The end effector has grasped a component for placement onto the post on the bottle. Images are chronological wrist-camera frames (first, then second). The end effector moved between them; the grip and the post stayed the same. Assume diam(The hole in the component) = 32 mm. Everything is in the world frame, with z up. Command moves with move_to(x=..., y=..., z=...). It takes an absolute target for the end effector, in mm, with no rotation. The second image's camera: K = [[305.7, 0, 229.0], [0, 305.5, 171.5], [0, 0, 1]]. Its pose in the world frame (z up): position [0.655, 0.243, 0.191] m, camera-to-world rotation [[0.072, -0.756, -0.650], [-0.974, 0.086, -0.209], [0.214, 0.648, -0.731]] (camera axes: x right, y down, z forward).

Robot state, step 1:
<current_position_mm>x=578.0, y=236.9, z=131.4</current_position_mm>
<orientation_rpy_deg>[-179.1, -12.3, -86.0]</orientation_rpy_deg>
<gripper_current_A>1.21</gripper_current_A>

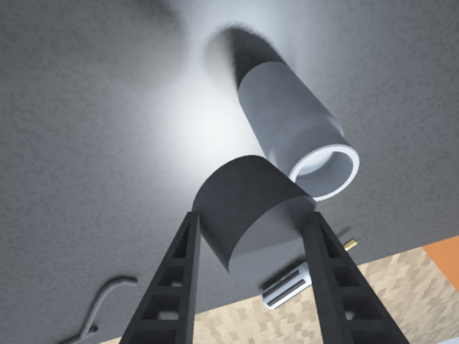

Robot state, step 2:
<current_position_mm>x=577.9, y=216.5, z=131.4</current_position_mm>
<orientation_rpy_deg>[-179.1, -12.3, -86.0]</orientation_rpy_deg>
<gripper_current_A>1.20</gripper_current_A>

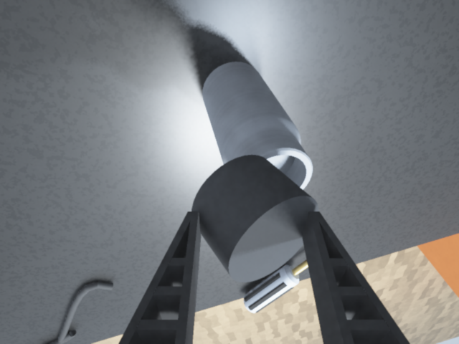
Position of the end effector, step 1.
x=578.0, y=236.9, z=131.4

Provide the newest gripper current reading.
1.20 A

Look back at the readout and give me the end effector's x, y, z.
x=577.9, y=216.5, z=131.4

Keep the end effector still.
move_to(x=577.9, y=216.5, z=131.4)
